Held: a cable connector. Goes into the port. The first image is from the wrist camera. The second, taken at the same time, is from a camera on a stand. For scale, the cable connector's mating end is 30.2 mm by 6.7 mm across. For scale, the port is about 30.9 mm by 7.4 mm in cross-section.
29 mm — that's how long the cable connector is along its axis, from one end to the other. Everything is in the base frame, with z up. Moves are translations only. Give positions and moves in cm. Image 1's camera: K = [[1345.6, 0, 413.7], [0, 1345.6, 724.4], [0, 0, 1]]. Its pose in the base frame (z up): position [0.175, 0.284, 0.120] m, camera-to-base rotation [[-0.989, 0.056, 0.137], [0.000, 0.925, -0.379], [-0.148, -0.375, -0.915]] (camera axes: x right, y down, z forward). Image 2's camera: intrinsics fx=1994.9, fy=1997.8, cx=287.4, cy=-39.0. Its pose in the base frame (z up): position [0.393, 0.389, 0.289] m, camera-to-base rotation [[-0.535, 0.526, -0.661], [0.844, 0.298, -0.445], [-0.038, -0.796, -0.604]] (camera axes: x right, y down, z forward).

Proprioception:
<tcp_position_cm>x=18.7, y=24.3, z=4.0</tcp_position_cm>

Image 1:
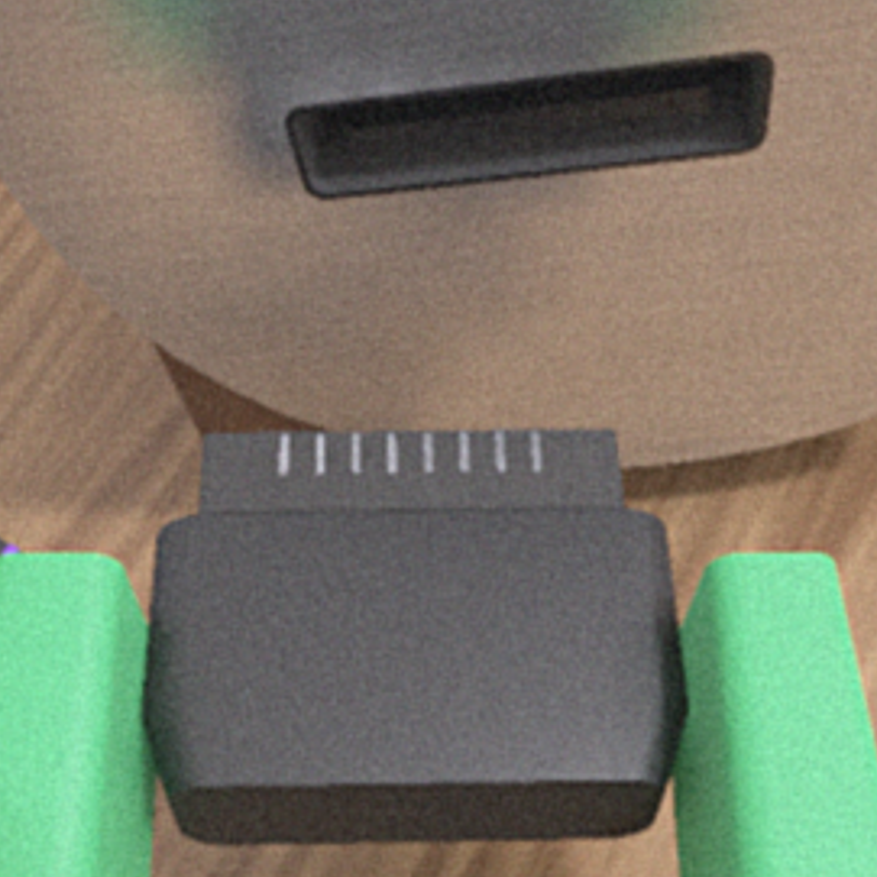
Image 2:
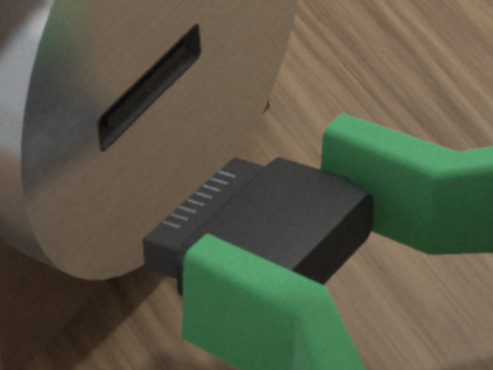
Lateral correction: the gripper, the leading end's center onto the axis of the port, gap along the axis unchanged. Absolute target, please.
x=17.7, y=24.3, z=5.6
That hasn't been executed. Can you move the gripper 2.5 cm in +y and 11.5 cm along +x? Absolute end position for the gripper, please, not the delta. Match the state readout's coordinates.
x=30.2, y=26.8, z=4.0
